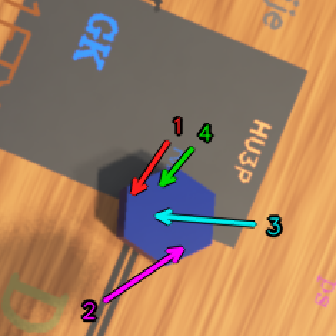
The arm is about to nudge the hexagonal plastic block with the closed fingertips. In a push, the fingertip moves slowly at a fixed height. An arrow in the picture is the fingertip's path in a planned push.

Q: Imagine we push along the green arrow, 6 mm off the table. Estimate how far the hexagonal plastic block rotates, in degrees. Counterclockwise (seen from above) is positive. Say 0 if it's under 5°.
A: 13
